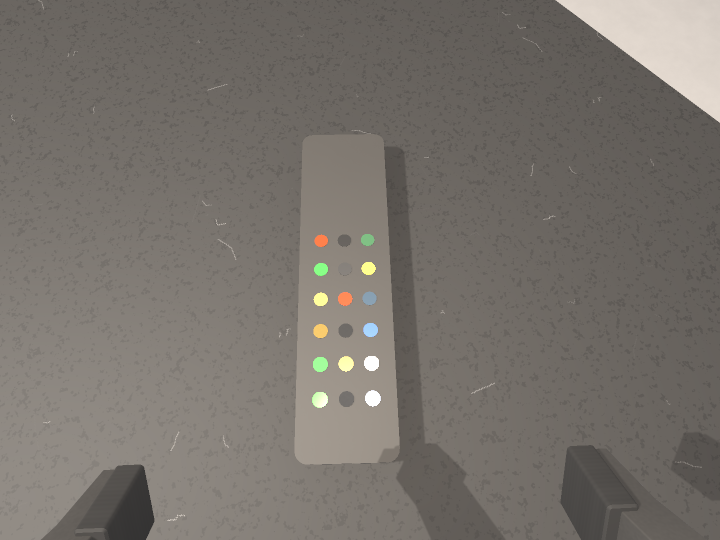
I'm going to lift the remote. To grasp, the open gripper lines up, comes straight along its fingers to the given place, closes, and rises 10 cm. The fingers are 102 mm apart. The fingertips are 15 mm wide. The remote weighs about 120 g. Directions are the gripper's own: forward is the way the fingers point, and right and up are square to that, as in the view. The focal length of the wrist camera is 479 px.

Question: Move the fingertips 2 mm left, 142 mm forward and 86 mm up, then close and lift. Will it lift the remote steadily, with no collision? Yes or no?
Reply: No

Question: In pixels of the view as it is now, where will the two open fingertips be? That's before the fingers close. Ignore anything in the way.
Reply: (232, 122) and (446, 115)

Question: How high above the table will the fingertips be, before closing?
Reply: 59 mm

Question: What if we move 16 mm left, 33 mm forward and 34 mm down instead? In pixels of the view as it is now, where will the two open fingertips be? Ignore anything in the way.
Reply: (157, 503) and (464, 490)
